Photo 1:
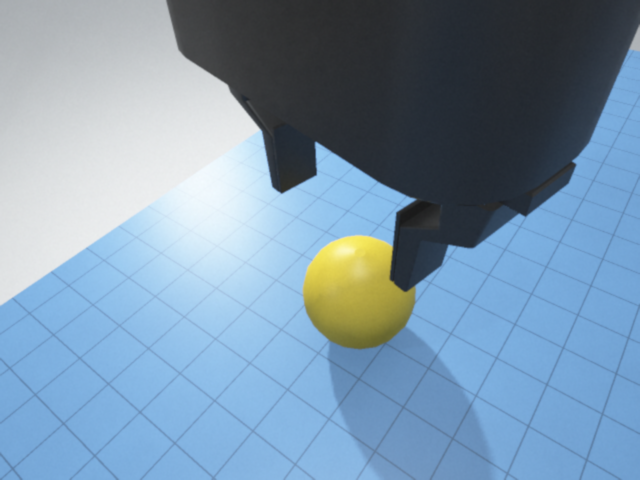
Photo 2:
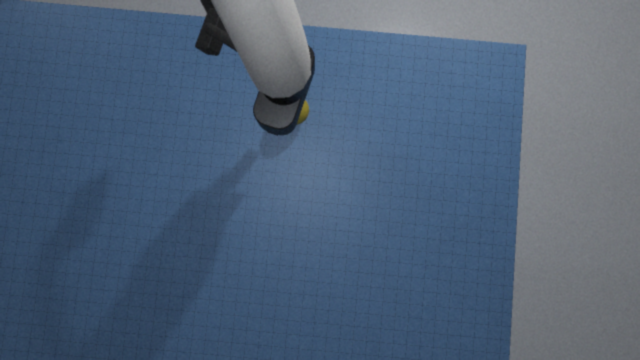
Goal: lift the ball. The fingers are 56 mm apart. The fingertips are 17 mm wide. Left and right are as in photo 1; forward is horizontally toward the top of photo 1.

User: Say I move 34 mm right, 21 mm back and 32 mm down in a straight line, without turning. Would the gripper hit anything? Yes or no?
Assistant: Yes
